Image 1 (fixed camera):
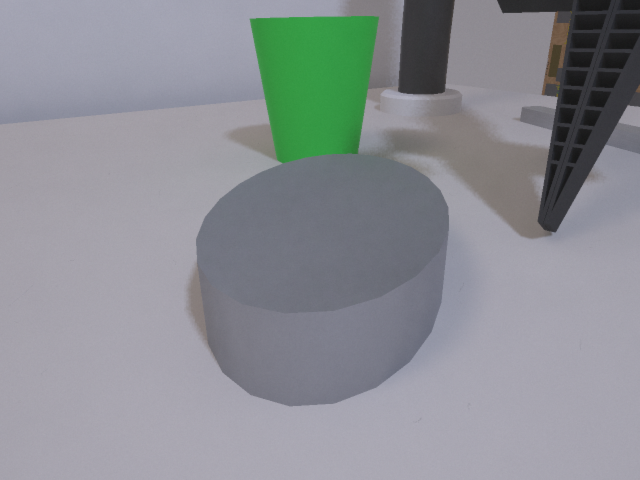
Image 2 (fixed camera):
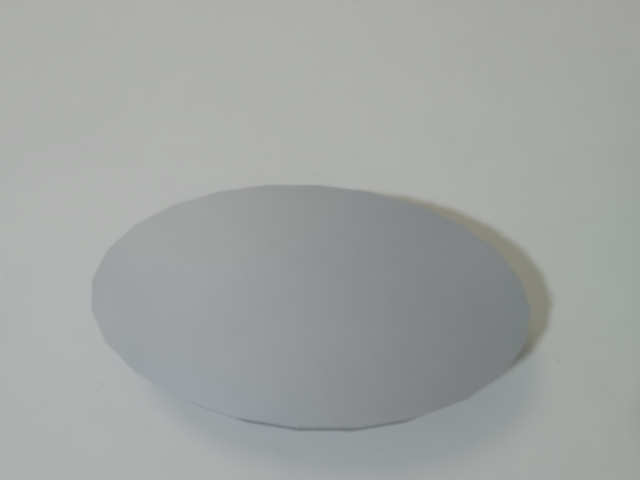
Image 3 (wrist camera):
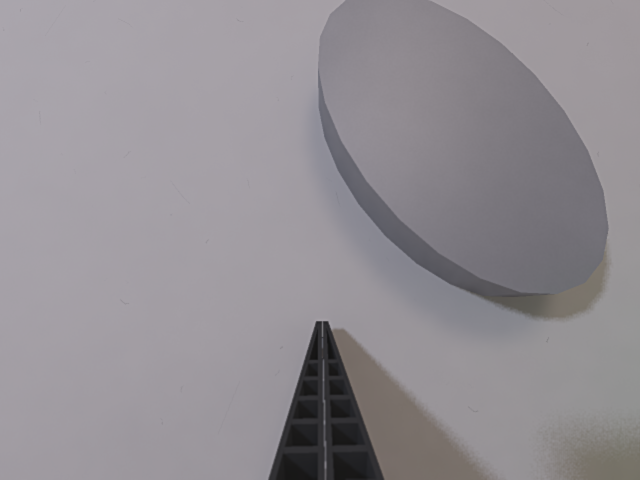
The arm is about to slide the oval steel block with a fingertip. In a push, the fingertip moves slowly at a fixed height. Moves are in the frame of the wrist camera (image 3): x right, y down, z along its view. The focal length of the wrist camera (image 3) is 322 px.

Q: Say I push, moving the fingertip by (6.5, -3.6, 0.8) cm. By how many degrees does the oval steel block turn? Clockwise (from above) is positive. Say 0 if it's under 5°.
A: -15

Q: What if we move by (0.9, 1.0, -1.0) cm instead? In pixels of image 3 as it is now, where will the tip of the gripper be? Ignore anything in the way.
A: (345, 370)

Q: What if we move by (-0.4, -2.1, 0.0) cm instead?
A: (312, 286)

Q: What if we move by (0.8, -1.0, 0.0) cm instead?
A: (342, 312)

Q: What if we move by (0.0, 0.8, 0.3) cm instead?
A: (322, 353)

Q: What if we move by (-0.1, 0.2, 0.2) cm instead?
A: (320, 339)

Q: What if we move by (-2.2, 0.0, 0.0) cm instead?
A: (269, 336)
